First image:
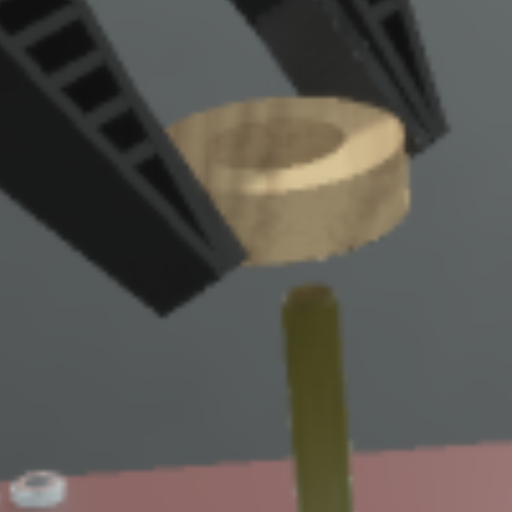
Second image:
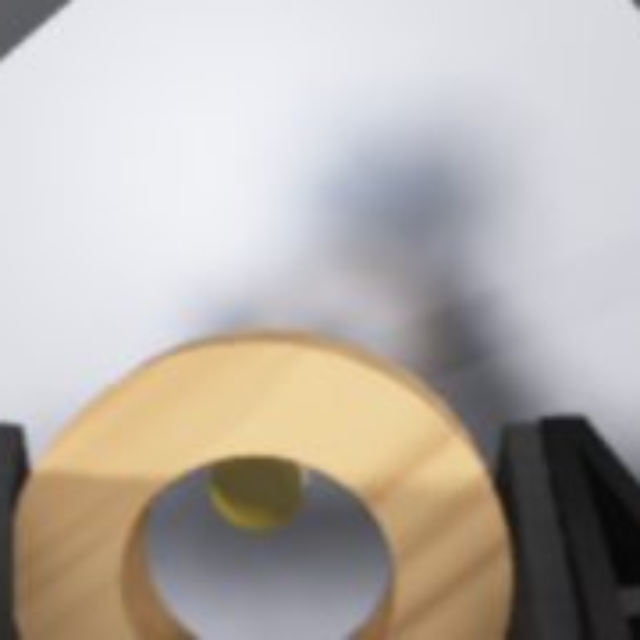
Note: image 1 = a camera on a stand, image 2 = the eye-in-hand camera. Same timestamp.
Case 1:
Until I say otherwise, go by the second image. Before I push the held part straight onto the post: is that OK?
Yes. It's lined up and straight, so slide it straight on.
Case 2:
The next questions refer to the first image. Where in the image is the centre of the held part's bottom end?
(281, 215)
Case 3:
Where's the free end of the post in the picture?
(309, 292)
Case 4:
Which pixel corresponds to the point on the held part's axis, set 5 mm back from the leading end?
(277, 174)
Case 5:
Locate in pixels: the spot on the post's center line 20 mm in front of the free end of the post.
(296, 128)
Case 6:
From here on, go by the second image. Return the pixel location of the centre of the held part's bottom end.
(269, 546)
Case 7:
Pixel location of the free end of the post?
(255, 488)
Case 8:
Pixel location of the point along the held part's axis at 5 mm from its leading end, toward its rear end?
(262, 567)
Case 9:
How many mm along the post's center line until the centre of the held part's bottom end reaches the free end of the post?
10 mm
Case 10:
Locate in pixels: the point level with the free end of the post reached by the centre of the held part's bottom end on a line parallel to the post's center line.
(281, 511)
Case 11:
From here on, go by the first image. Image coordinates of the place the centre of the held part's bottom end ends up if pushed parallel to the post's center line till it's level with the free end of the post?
(287, 294)
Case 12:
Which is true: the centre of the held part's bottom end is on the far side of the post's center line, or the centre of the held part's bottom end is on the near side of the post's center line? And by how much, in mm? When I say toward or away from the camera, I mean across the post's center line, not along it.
0 mm
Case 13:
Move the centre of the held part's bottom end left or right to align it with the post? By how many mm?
right, 2 mm
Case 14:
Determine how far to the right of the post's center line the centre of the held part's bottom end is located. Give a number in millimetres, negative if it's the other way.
-2
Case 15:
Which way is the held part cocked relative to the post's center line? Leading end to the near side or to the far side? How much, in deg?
far side, 0.1°
